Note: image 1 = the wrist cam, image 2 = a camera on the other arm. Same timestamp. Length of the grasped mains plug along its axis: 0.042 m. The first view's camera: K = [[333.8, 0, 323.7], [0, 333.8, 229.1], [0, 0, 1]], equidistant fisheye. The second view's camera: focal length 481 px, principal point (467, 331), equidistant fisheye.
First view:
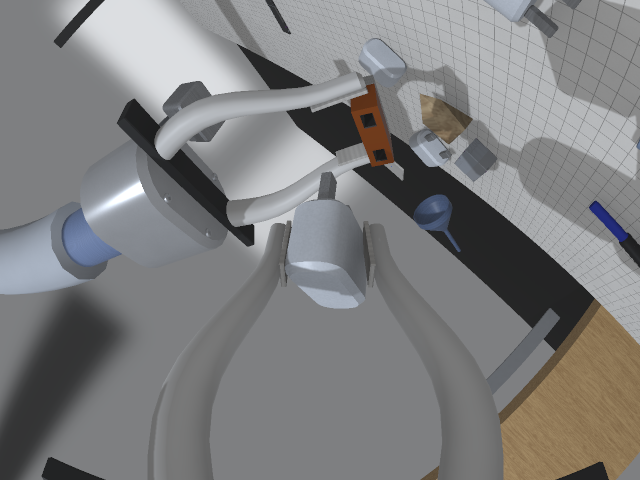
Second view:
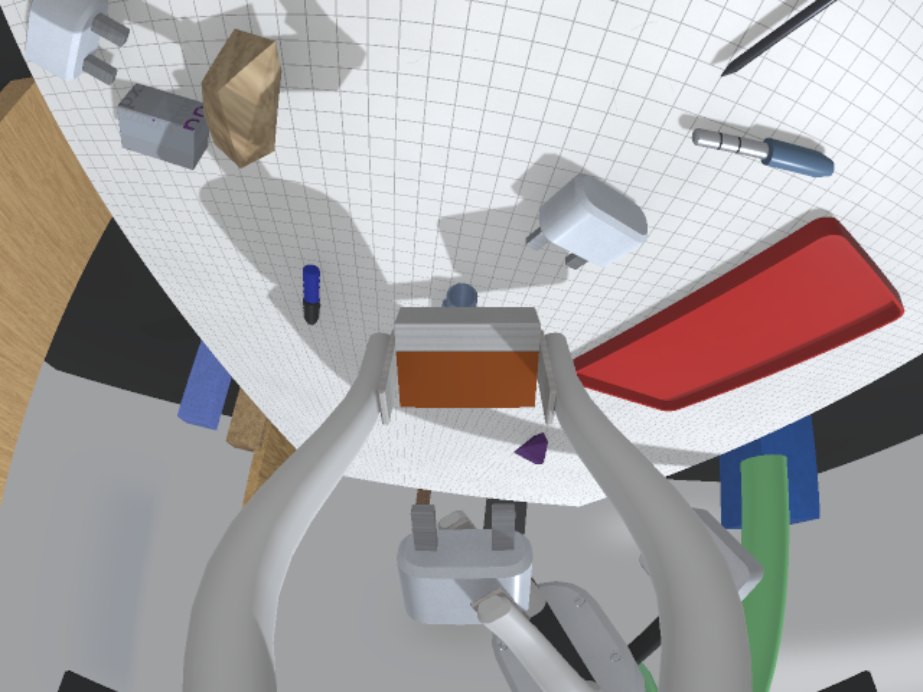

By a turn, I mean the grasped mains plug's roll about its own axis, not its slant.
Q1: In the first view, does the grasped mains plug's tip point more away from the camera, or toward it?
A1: Away
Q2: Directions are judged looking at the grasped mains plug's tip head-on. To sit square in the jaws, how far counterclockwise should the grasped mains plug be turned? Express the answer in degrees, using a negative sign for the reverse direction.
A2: 20
